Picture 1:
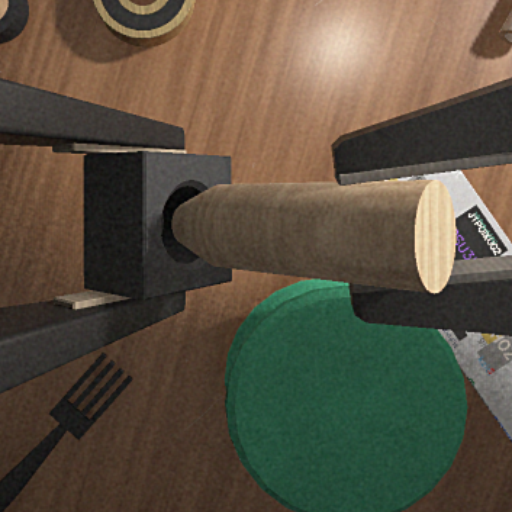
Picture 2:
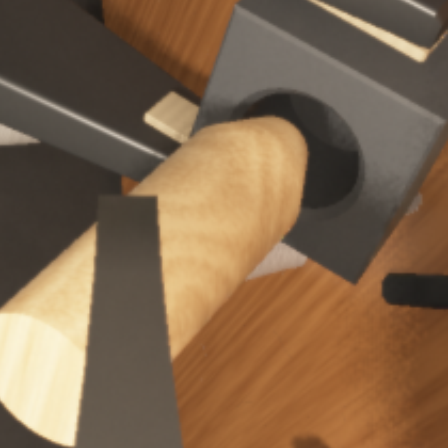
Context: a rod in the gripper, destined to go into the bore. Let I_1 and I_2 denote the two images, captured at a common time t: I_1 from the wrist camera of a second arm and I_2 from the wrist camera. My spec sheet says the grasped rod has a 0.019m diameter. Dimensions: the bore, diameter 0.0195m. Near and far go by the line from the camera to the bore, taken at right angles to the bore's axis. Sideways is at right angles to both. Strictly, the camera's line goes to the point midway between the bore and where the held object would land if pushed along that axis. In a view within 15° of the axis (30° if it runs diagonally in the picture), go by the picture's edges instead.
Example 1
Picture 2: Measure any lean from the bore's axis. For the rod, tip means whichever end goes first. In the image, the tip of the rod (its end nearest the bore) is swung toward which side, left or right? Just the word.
right
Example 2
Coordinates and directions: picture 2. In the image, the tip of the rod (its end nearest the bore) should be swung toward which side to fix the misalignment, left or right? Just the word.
left
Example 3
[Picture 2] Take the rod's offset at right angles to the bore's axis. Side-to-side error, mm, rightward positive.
-2.8 mm
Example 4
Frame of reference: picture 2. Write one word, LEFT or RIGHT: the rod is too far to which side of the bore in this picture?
LEFT
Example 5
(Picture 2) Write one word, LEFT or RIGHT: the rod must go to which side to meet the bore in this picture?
RIGHT
